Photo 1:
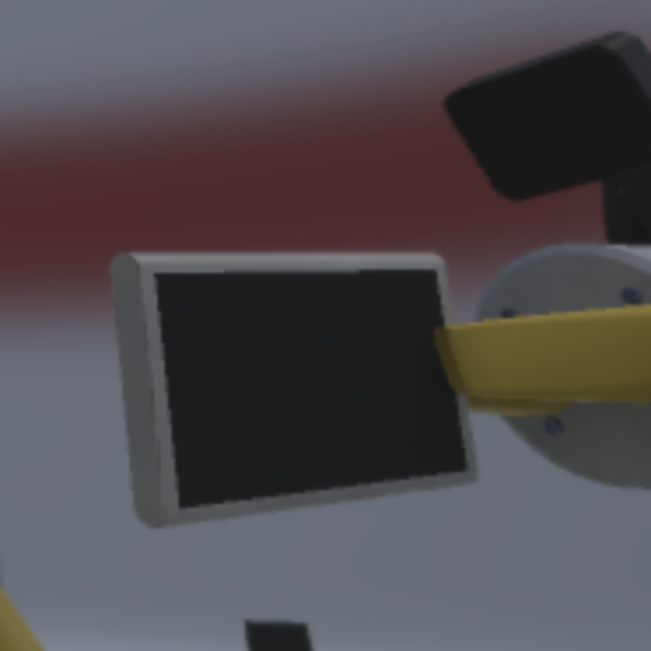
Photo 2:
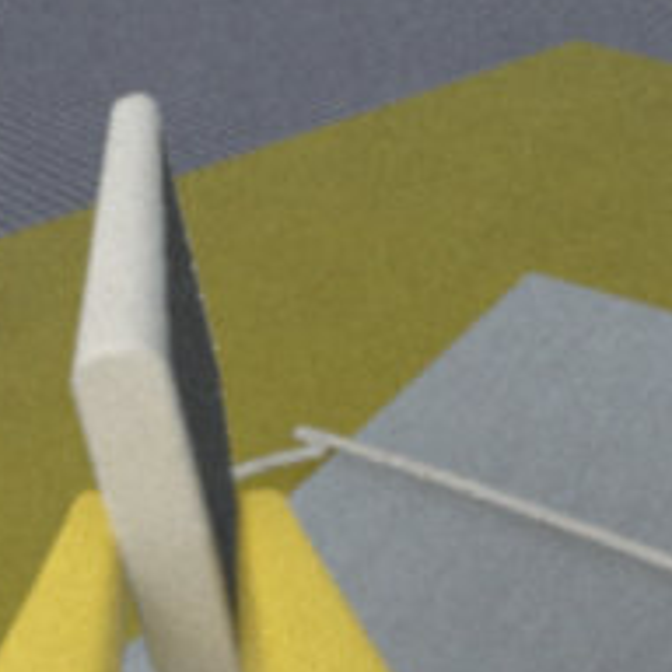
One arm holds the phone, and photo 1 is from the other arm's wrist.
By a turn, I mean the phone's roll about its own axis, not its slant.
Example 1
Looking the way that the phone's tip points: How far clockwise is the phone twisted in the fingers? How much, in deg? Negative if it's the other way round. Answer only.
-13
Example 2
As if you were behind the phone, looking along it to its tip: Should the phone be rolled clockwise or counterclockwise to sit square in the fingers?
Clockwise
